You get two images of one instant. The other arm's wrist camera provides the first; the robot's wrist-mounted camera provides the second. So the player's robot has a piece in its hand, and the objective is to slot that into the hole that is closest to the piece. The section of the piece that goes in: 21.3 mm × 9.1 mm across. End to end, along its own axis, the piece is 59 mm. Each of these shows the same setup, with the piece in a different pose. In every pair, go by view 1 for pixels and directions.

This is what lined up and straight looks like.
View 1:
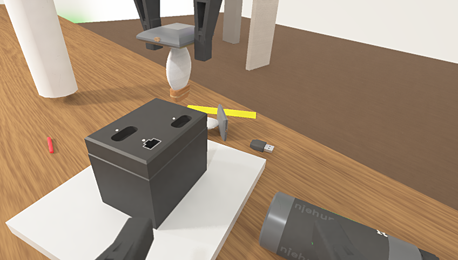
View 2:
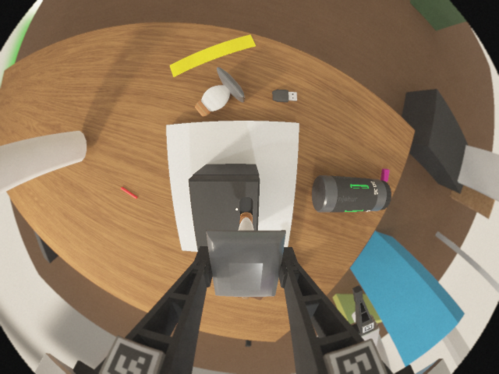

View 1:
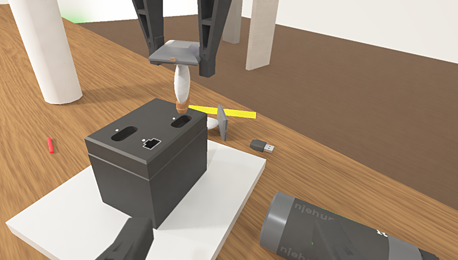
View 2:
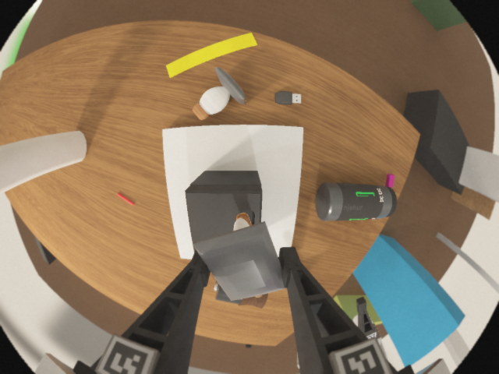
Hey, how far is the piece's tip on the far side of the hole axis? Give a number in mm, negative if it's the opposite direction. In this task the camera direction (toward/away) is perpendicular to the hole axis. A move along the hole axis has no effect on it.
5.7
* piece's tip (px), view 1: x=183, y=109
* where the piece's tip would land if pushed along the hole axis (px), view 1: x=183, y=118

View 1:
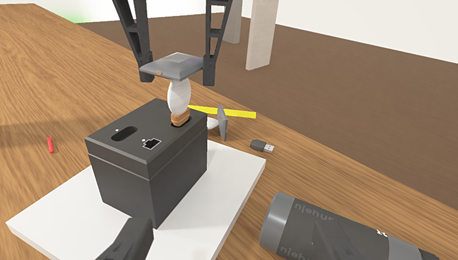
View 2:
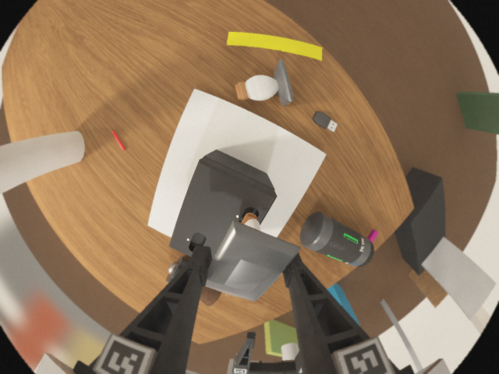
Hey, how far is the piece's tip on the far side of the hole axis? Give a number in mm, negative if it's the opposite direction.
-0.8
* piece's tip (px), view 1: x=180, y=121
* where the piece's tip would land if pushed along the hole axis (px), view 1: x=181, y=121
